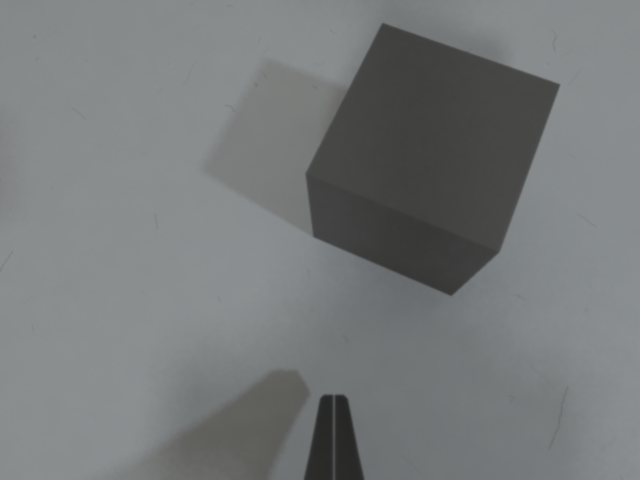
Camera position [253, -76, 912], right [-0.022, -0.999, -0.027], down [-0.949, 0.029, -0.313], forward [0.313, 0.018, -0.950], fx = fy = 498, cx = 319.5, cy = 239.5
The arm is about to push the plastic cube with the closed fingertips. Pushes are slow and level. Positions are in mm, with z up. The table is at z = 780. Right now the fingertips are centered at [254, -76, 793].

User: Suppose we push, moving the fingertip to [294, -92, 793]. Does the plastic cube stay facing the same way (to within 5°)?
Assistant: Yes
